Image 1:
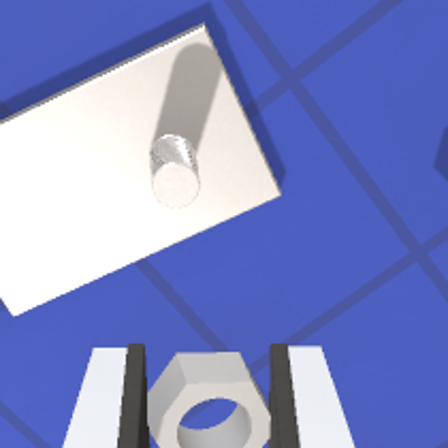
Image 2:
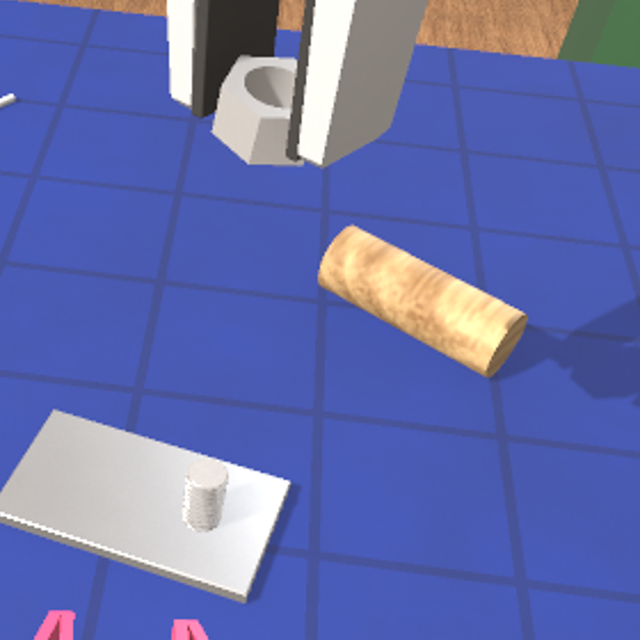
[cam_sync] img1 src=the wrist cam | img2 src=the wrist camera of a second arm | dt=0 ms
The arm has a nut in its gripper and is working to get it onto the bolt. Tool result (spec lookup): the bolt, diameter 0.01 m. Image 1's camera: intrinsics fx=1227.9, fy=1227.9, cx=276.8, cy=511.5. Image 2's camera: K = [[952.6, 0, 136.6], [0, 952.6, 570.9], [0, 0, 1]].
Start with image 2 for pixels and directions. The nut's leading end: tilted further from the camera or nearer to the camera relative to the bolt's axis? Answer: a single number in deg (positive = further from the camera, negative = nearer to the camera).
5
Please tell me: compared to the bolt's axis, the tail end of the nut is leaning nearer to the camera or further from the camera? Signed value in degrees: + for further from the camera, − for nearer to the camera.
-5
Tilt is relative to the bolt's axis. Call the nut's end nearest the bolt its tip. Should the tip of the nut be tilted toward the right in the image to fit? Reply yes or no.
yes
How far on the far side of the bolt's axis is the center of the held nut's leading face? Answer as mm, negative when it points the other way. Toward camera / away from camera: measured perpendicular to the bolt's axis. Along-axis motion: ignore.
0.7
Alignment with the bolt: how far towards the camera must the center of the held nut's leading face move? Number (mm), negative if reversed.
0.7
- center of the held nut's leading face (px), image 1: [203, 398]
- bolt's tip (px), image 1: [175, 186]
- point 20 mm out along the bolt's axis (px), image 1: [180, 229]
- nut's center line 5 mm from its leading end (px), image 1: [209, 417]
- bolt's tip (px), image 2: [207, 472]
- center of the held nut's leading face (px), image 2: [265, 135]
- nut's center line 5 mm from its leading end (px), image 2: [272, 107]
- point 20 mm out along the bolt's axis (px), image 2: [217, 409]
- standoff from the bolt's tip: 81.3 mm
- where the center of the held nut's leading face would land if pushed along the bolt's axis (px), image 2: [212, 471]
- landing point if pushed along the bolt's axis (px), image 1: [177, 180]
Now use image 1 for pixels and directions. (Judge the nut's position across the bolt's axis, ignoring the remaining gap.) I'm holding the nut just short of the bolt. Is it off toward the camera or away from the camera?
It's off toward the camera.
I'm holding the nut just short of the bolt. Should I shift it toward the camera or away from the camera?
I should shift it away from the camera.
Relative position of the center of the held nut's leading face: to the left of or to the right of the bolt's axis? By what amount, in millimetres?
right, 0.5 mm
